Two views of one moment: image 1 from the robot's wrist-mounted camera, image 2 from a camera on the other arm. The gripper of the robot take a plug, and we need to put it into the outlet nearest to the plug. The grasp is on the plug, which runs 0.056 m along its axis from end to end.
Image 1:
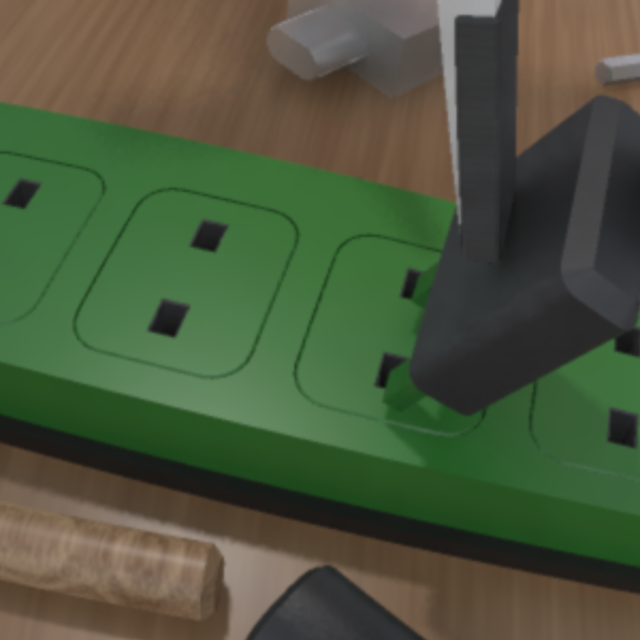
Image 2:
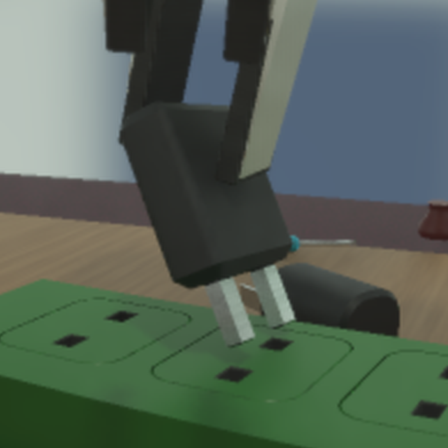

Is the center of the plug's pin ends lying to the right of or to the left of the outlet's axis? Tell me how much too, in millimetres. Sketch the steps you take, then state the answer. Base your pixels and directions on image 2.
Bottom at (263, 334), outlet at (256, 358)
Gap along the axis ≈ 3.7 mm
Pushed straight in, it lands at (263, 349)
Its miss has a component of 7.0 px right
Scale that way ≈ 4.38 px/mm
Offset = 7.0 / 4.38 = 1.6 mm
Answer: 1.6 mm right

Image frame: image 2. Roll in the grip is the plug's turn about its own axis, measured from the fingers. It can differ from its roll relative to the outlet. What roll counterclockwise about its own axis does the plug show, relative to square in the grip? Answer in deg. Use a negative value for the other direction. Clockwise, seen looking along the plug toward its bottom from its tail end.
-4

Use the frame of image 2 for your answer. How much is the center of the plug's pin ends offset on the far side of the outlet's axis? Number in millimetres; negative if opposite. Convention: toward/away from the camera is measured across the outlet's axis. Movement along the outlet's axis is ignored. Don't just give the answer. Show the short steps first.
Image 2: bottom at (263, 334), outlet at (256, 358)
Image 1: bottom at (408, 342), outlet at (406, 327)
Let g be the gap along the axis, d the offset away from image 2's camera, and s the offset to the right in image 2
s ≈ 1.6 mm
In image 2 it looks 5.7 mm out along the axis: 0.94 g + 0.35 d = 5.7
In image 1 it looks -2.5 mm out along the axis: 0.65 g - 0.71 d - 0.29 s = -2.5
Solving: g = 3.7 mm, d = 6.3 mm
Answer: 6.3

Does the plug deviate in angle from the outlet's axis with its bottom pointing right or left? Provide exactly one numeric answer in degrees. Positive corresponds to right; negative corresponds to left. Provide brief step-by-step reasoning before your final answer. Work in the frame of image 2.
Bottom at (263, 334)
50 mm back along its center line: (189, 134)
If it were straight, that would be at (268, 117)
The difference has a component of 81.2 px left
At about 4.41 px/mm, that's 81.2 / 4.41 = 18.4 mm
Its tail end leans asin(18.4 / 50) = 22° that way, so its bottom points right
Answer: 22

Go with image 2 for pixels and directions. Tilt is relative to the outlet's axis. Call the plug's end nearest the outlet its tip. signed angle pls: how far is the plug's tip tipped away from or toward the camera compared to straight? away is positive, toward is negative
-17°

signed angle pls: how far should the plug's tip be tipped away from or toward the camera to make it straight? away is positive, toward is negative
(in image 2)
+17°

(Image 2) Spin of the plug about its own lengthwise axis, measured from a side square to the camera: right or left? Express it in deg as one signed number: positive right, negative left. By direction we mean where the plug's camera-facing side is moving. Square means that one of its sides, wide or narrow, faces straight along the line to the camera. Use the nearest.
-28
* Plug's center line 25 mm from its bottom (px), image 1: (492, 283)
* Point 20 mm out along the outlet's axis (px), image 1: (423, 253)
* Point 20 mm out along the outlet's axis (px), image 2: (257, 273)
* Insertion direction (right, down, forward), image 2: [-0.01, 0.98, 0.20]
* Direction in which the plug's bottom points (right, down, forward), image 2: [0.35, 0.93, -0.10]
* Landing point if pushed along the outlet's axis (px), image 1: (405, 354)

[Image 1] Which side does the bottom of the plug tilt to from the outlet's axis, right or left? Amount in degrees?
26° left

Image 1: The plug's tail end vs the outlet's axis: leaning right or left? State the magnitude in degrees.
26° right

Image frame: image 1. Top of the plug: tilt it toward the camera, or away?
Away

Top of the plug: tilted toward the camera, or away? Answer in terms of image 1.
Toward
